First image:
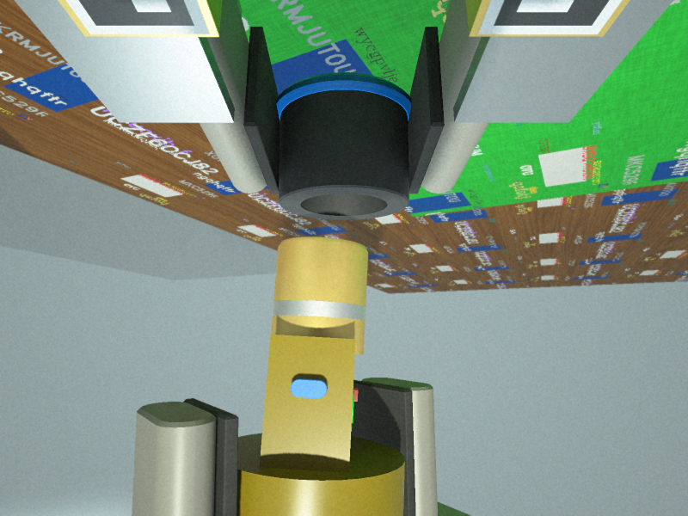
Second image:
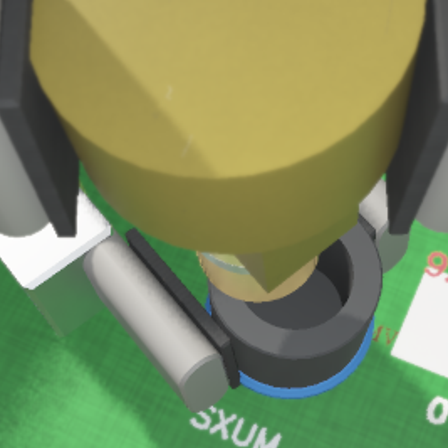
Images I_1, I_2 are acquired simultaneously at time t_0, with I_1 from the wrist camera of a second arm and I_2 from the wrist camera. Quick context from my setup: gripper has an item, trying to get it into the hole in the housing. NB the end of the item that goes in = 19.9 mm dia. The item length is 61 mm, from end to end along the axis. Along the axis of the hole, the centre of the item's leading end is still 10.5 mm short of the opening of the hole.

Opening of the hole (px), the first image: (344, 205)
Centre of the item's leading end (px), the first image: (323, 246)
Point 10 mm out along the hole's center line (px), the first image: (344, 247)
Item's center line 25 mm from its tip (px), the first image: (316, 361)
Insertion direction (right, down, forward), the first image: [0.00, -0.99, 0.14]
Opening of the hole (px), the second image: (294, 273)
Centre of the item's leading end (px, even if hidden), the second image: (259, 245)
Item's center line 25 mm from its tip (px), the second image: (248, 172)
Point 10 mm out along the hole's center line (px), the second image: (298, 250)
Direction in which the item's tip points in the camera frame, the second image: [0.08, 0.28, 0.96]
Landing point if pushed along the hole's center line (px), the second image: (258, 269)
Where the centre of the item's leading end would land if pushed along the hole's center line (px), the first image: (323, 200)

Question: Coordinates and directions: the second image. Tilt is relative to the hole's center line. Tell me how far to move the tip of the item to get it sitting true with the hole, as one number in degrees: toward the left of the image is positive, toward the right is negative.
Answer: 4°

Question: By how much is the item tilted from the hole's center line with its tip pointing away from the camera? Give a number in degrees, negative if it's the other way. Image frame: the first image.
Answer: 2

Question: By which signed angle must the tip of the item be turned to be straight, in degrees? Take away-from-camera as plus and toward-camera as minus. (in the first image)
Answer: -2°

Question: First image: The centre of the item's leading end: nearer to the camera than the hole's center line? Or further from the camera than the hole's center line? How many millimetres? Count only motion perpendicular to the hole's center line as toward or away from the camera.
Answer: 4 mm nearer

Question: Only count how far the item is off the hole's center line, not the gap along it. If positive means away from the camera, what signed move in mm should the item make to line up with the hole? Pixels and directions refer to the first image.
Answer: +4 mm
